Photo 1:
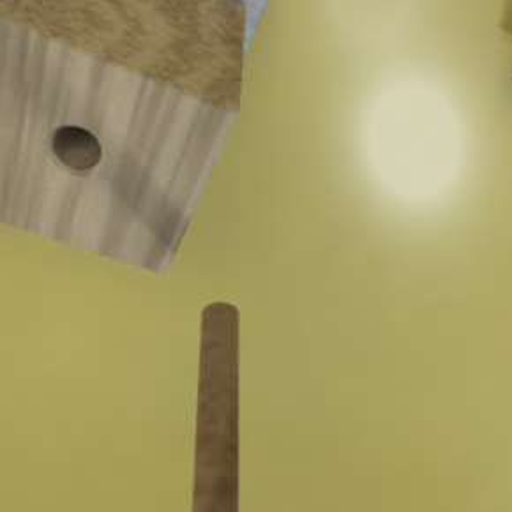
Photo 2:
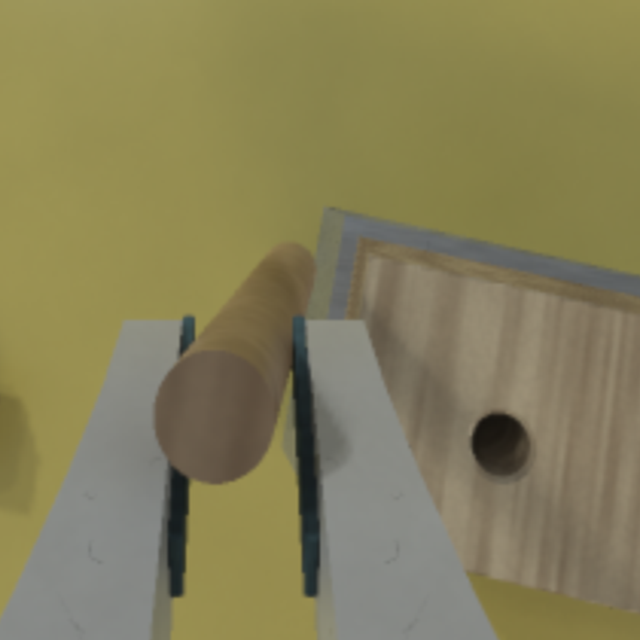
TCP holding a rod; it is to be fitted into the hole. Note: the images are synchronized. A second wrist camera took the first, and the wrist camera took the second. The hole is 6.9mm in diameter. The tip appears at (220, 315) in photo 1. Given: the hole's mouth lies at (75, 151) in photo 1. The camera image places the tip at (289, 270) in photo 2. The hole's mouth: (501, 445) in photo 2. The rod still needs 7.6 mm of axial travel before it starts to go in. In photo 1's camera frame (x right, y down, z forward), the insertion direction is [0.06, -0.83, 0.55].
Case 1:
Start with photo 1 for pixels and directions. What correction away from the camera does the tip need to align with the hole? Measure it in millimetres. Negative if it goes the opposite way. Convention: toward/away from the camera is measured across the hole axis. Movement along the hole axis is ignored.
-19
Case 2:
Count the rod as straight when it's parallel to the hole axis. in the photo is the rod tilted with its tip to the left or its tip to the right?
left
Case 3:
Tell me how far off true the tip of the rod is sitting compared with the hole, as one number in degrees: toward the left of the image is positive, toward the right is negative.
2°
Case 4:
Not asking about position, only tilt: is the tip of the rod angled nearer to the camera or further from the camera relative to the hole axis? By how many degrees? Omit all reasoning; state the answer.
0°
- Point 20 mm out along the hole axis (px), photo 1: (46, 251)
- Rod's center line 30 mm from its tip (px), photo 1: (216, 481)
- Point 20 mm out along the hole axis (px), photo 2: (536, 499)
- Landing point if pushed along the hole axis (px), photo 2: (290, 263)
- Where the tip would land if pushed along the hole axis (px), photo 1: (222, 281)
